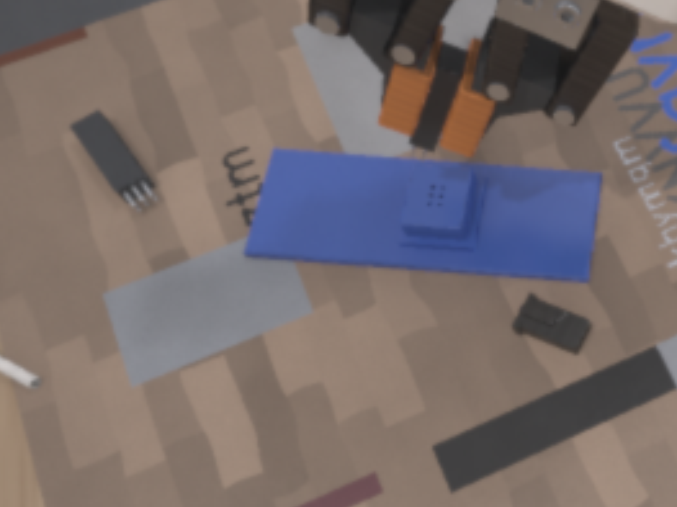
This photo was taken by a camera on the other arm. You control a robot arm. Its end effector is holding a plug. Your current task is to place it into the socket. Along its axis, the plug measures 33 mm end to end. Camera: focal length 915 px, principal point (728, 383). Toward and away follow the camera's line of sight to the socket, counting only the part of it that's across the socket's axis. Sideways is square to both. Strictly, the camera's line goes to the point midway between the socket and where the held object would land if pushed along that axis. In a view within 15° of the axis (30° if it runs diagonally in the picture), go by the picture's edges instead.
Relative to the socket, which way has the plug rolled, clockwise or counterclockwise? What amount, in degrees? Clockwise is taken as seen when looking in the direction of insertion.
Can't tell exactly from this view: probably between 12° clockwise and 20° counterclockwise. A closer look or another angle would help.

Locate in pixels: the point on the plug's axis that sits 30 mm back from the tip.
(449, 67)

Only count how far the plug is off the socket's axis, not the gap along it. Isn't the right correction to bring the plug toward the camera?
Yes

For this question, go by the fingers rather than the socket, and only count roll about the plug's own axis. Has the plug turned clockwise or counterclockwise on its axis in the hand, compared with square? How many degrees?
Hard to tell from this view: somewhere between 25° clockwise and 7° counterclockwise. A closer look or another angle would help.

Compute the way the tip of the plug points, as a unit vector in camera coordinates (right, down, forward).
[-0.49, 0.44, 0.76]

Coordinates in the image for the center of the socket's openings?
(436, 195)

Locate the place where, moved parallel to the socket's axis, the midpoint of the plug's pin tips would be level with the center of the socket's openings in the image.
(433, 180)

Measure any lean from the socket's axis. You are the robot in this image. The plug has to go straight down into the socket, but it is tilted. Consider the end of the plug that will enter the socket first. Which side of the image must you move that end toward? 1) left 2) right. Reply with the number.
2

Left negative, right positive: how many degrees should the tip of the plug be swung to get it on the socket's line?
29°

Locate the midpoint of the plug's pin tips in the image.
(418, 150)

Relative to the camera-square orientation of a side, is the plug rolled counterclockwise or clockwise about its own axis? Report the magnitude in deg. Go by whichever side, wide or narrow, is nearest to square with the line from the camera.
Hard to tell from this view: probably between 12° clockwise and 20° counterclockwise. A closer look or another angle would help.

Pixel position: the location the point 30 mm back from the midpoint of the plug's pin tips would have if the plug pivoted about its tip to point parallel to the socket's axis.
(379, 72)

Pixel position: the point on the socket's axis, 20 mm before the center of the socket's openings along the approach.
(413, 151)
